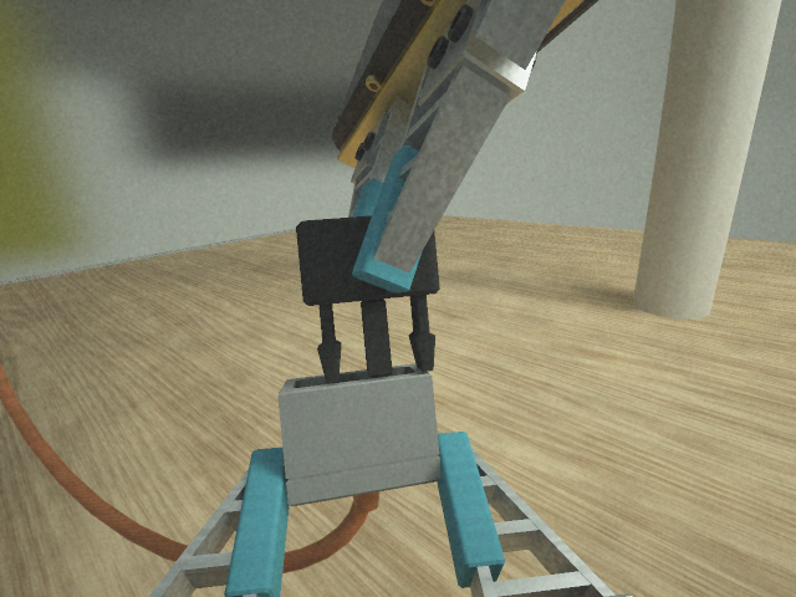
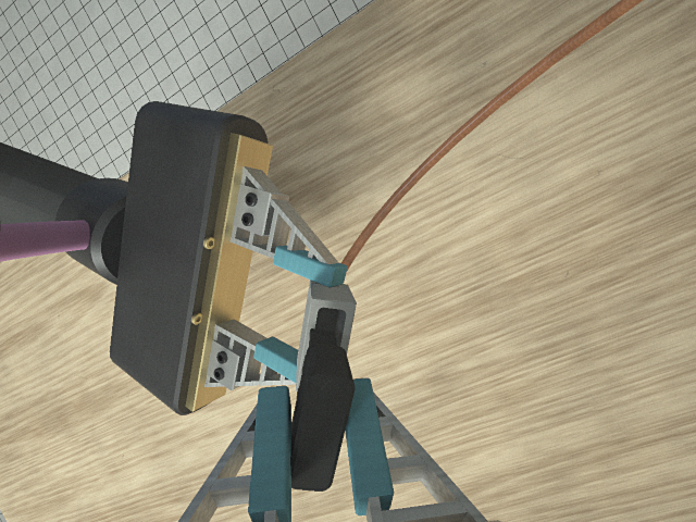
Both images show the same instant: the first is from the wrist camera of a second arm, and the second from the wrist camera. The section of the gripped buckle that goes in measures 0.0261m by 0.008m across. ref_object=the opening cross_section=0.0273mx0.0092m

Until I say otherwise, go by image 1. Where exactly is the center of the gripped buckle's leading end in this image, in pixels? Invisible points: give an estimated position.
(379, 373)
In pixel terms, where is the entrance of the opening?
(354, 376)
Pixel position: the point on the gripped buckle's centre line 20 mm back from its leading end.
(371, 285)
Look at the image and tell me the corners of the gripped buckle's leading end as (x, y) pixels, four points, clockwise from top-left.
(328, 376), (426, 364), (434, 370), (326, 383)
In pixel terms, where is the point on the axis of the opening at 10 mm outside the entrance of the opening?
(350, 333)
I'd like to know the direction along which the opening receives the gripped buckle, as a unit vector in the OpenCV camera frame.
[0.10, 1.00, 0.00]
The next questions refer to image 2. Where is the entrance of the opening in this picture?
(325, 348)
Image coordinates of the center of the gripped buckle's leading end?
(315, 363)
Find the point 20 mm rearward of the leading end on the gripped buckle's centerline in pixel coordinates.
(317, 399)
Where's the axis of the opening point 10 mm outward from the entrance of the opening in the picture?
(327, 363)
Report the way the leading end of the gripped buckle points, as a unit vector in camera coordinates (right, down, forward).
[-0.11, -0.19, 0.98]
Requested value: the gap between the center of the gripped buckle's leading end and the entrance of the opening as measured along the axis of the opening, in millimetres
0.5
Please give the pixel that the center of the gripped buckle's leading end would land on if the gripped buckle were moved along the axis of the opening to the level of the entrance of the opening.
(315, 362)
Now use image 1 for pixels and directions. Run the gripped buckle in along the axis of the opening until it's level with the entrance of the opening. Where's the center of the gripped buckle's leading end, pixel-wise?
(379, 375)
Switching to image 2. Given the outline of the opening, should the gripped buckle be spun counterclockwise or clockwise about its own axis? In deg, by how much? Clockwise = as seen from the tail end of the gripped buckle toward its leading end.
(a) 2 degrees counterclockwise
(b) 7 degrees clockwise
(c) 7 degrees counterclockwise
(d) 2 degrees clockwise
a
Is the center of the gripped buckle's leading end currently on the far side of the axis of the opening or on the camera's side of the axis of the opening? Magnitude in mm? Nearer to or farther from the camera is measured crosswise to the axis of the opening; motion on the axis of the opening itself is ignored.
4.6 mm to the far side
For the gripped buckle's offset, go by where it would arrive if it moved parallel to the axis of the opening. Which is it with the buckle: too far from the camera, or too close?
Too far from the camera, 4.6 mm.
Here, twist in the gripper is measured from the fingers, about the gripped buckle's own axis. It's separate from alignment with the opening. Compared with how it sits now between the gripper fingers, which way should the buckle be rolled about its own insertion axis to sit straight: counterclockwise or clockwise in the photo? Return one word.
counterclockwise
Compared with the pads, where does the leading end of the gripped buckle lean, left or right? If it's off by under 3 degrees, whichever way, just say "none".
none
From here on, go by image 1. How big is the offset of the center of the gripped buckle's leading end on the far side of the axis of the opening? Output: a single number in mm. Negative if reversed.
-2.2
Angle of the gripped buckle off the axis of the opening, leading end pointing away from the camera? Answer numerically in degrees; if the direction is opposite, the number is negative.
0
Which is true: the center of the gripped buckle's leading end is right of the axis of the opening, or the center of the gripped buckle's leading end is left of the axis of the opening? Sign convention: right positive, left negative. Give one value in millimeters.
5.6
